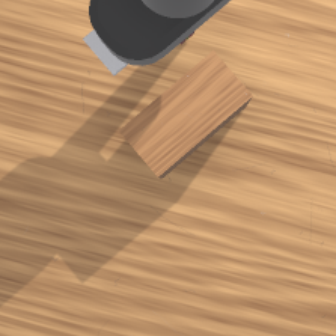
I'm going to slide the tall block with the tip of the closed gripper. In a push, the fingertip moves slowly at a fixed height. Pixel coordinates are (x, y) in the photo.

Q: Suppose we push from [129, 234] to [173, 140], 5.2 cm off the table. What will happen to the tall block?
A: It slides along with almost no turn.
